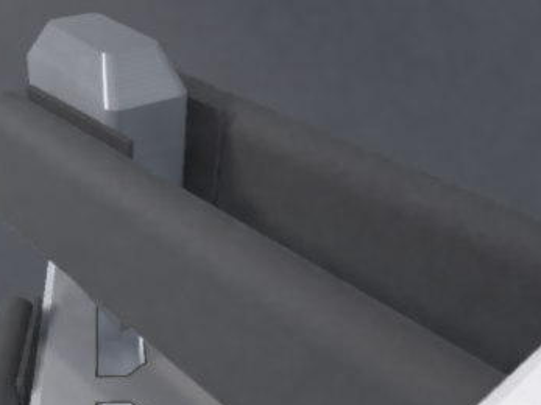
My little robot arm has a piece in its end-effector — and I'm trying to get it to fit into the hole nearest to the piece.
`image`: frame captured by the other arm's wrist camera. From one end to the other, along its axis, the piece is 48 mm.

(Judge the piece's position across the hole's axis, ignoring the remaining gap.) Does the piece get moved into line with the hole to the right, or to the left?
right
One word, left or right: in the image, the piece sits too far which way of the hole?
left
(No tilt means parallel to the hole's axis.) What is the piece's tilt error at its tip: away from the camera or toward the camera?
The tip is off by 5.6° away from the camera.
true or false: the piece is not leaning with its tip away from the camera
false
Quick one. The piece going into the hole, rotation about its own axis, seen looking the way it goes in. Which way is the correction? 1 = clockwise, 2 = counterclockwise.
1
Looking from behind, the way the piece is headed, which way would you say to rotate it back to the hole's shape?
Clockwise.
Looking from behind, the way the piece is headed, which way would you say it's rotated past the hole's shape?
Counterclockwise.
